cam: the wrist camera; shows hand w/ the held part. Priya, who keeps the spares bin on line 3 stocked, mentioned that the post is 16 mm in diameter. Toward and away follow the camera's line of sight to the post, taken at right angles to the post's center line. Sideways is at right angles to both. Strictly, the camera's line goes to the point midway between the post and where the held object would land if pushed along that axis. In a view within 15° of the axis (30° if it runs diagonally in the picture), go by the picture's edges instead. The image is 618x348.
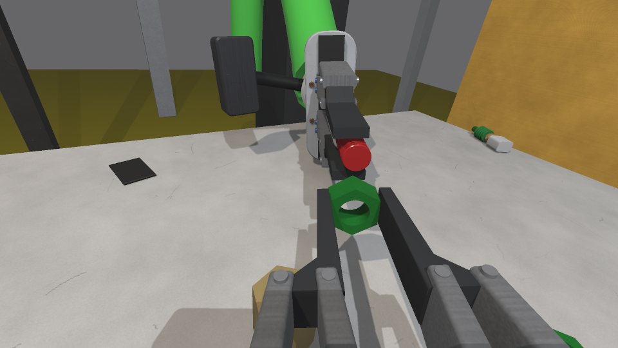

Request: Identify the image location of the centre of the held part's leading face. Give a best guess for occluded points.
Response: [350, 198]

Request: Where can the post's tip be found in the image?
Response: [356, 158]

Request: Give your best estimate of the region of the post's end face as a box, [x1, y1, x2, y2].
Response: [343, 145, 370, 170]

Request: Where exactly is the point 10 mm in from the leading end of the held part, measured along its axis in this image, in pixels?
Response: [353, 209]

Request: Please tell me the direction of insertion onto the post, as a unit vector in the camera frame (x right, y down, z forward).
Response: [-0.02, -0.47, 0.88]

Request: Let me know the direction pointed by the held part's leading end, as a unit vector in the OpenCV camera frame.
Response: [0.02, -0.50, 0.87]

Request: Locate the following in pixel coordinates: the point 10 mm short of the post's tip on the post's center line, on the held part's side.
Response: [360, 167]

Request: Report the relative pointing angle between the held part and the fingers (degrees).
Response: 3°

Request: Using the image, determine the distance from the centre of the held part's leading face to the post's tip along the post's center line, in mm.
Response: 0.9 mm

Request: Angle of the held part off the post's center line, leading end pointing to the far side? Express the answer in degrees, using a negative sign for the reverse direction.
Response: -1

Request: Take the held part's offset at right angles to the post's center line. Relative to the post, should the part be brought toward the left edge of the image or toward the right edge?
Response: It should be brought toward the right edge.

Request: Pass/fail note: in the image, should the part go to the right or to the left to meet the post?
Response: To the right

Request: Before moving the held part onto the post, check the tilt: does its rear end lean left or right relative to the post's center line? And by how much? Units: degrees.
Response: left, 3°

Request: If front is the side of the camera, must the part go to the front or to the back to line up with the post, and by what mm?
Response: To the front, 21.6 mm.

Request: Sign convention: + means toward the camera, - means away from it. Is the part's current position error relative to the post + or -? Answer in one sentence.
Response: The error is -.
